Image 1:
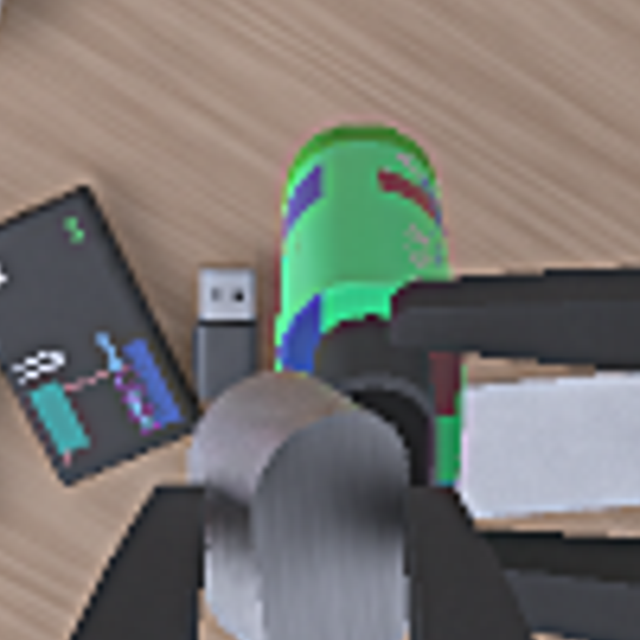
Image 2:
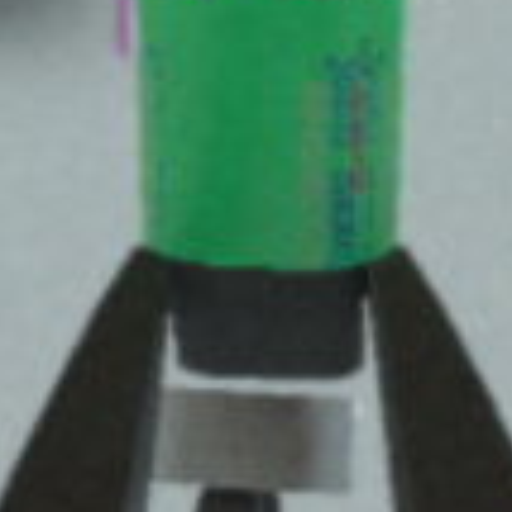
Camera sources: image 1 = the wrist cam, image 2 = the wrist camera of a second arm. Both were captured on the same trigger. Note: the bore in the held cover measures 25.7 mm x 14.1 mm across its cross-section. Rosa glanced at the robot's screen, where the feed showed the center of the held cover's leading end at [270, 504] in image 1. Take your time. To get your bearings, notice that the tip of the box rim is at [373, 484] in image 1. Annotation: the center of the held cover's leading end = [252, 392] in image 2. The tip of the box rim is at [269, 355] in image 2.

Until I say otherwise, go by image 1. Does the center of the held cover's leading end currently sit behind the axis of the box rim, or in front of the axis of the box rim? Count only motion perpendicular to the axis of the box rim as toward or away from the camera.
In front
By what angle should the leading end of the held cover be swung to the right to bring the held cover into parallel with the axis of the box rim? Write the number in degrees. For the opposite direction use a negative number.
31
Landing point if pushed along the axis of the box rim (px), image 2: [252, 318]
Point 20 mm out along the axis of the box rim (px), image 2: [269, 488]
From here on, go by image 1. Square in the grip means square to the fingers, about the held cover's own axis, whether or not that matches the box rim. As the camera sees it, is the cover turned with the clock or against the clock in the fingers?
against
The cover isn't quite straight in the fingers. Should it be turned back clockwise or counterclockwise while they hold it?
It should be turned back clockwise, 7 degrees.
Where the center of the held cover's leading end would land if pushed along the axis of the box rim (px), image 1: [273, 456]
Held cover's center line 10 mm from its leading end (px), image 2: [248, 466]
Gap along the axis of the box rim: 12 mm
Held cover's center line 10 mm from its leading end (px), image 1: [322, 543]
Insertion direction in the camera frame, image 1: [0.00, -0.37, 0.93]
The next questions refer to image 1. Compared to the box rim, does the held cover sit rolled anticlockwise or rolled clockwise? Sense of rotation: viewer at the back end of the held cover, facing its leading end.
Anticlockwise
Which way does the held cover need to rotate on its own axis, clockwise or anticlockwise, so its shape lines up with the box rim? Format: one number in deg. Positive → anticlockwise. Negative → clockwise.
-6
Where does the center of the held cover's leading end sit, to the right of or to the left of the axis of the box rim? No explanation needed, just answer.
Left
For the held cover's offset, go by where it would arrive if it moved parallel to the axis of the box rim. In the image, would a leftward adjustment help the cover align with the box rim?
No
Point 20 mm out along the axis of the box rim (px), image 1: [378, 574]
